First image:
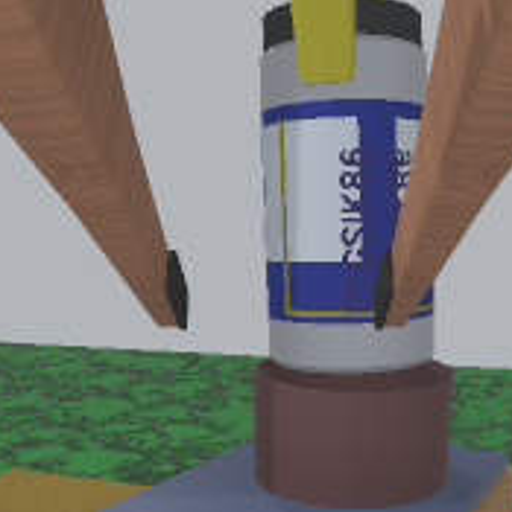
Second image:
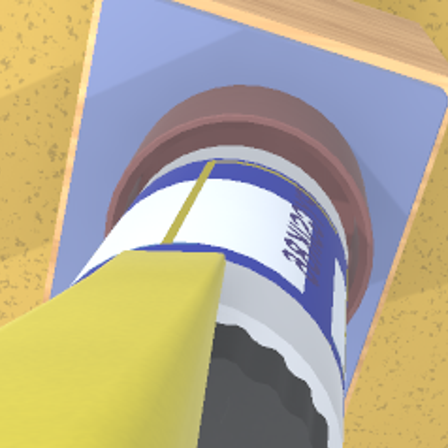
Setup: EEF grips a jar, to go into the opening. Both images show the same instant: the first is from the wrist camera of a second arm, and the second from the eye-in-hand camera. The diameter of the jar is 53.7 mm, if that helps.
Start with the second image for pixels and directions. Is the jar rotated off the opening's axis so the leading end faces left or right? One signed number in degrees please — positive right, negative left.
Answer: +3

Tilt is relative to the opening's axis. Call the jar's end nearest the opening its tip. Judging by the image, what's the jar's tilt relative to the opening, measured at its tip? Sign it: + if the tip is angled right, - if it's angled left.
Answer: 3°

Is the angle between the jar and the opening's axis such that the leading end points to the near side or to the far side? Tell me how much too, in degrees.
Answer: 1 degree to the far side
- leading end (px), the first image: x=352, y=358
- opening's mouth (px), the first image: x=353, y=368
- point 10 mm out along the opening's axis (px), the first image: x=354, y=338
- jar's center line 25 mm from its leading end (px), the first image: x=350, y=282
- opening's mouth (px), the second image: x=239, y=252
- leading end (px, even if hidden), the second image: x=236, y=257
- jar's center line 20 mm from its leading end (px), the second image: x=227, y=285
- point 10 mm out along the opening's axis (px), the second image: x=237, y=266
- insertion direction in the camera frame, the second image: [-0.02, -0.50, 0.87]
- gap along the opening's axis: 3 mm
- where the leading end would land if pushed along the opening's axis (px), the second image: x=237, y=252
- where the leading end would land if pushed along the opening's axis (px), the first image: x=352, y=367

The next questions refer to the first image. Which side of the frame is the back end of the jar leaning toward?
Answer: Left

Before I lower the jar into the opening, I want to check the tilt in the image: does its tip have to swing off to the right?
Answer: No
